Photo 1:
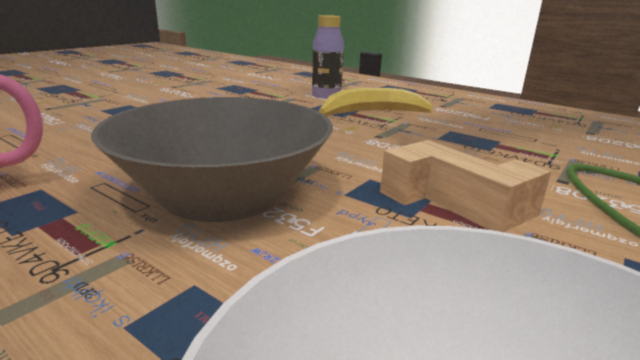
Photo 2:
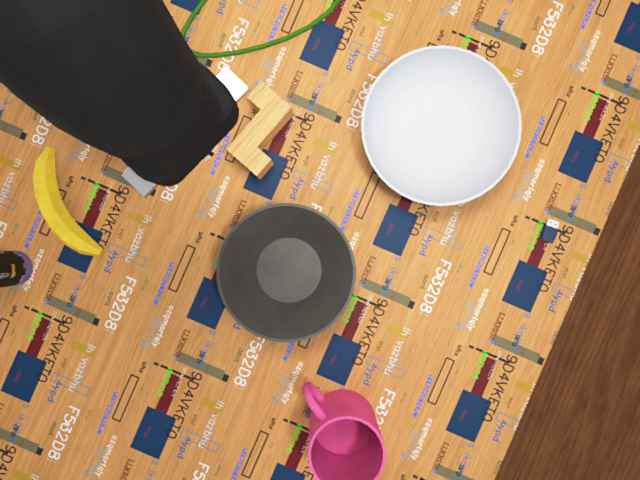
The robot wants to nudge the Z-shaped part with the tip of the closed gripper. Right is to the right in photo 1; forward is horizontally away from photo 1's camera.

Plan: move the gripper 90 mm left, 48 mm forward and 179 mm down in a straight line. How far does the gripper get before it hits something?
About 163 mm
